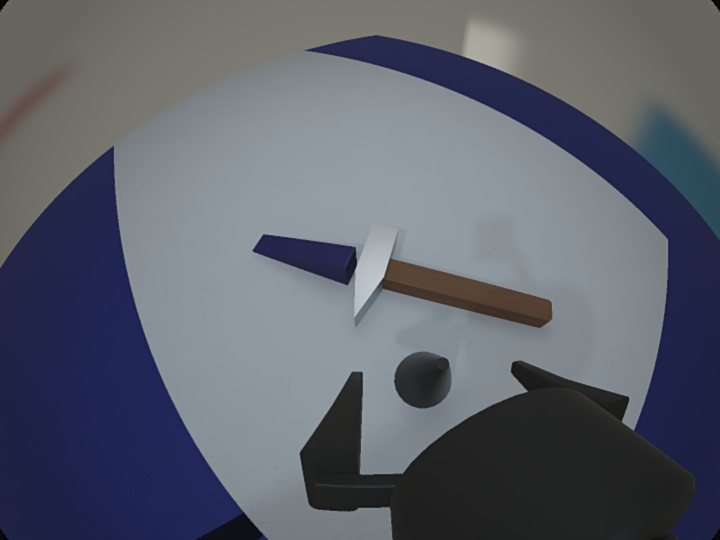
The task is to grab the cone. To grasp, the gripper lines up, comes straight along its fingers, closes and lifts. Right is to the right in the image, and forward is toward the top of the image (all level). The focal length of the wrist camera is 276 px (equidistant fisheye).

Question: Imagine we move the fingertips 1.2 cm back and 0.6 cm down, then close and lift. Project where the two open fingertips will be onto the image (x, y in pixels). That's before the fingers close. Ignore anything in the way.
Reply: (363, 399) and (509, 387)

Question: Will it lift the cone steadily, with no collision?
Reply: No.

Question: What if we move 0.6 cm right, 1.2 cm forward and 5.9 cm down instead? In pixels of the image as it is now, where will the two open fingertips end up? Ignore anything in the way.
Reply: (372, 373) and (483, 366)

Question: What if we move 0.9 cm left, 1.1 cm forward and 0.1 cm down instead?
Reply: (348, 360) and (496, 353)

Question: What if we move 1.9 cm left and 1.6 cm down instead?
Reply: (334, 381) and (476, 376)

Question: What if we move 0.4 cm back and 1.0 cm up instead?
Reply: (362, 382) and (519, 370)

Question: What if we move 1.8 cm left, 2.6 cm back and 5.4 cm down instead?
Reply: (341, 421) and (463, 415)

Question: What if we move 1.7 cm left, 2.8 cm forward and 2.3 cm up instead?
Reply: (330, 319) and (495, 314)

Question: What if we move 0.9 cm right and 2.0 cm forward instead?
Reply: (378, 344) and (517, 336)

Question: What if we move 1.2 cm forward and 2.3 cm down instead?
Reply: (363, 364) and (494, 357)
